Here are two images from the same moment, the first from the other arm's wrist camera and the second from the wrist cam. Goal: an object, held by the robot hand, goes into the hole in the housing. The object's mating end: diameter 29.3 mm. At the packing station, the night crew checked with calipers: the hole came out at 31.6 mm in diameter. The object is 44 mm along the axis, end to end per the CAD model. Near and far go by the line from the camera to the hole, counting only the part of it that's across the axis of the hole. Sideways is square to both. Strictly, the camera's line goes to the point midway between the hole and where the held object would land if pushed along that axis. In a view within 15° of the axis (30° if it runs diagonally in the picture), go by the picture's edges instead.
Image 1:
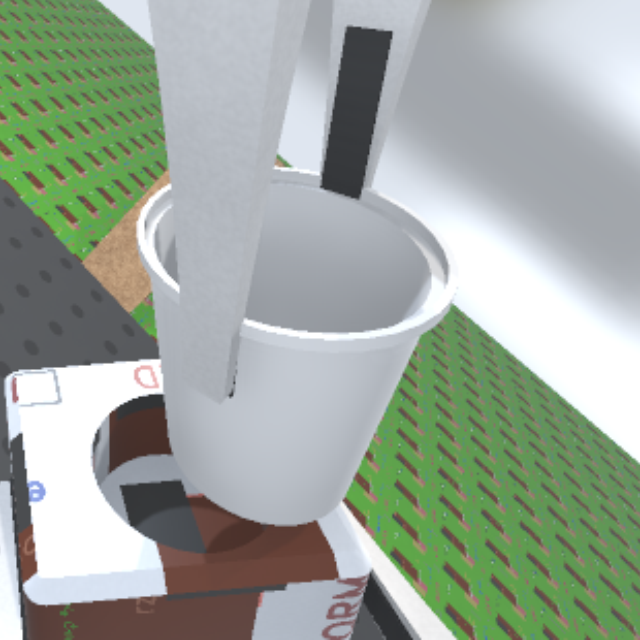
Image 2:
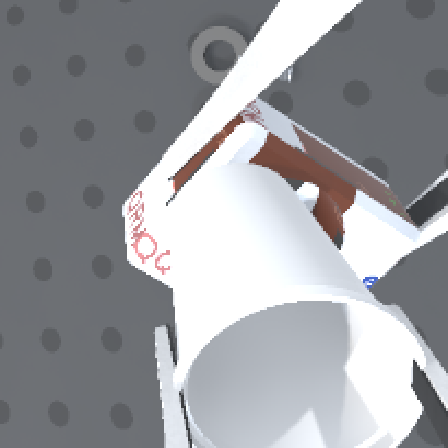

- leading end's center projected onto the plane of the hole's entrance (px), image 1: (253, 455)
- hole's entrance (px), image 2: (275, 236)
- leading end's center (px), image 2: (233, 219)
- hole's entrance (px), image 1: (182, 463)
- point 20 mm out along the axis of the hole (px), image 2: (301, 304)
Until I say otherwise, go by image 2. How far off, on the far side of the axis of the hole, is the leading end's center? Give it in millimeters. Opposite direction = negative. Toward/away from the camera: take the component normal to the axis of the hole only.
-10.3
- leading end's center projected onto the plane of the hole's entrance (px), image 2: (231, 210)
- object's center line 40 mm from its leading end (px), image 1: (281, 257)
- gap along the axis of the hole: 3.1 mm
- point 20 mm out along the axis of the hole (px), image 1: (189, 378)
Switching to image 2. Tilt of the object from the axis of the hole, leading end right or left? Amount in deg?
left, 2 degrees
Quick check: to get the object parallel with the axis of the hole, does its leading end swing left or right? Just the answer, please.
right
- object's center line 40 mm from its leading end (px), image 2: (292, 376)
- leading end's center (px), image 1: (255, 442)
